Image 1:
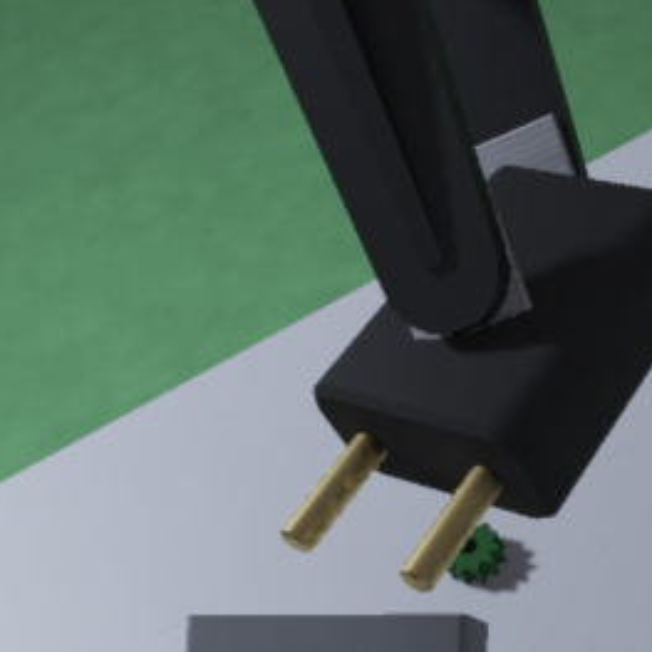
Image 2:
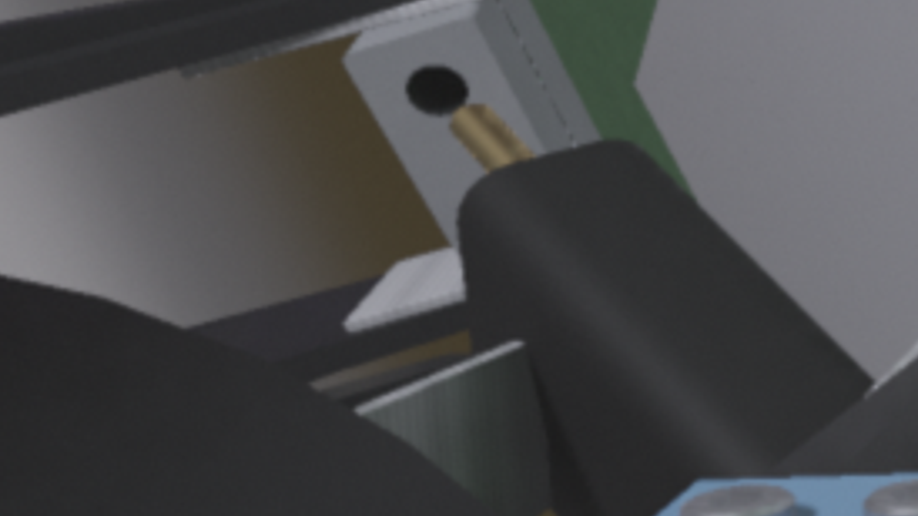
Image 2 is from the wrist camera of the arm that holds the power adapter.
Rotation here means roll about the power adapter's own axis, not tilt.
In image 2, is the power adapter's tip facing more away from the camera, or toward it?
away
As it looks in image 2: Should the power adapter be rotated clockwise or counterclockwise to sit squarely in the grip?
counterclockwise
